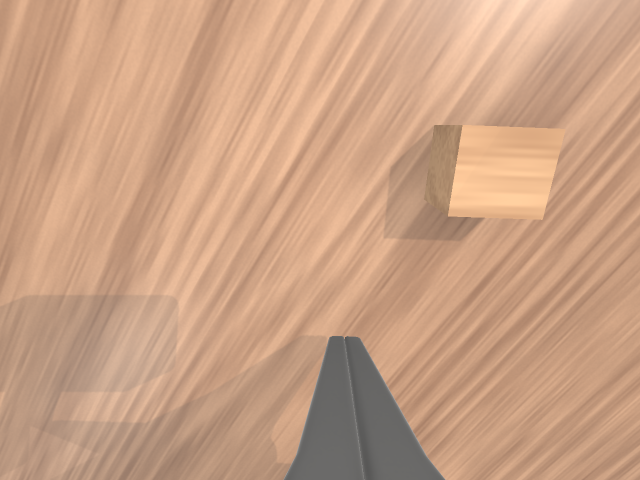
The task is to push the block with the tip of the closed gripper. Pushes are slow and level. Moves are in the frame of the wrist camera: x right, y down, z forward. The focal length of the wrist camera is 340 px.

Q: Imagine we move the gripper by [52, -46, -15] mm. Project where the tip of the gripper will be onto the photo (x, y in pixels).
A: [551, 180]

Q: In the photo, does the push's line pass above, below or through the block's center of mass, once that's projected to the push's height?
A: Below it

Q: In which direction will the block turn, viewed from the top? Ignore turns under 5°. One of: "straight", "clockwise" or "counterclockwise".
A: counterclockwise

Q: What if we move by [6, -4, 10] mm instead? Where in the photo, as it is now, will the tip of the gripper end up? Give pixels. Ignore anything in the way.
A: [358, 321]
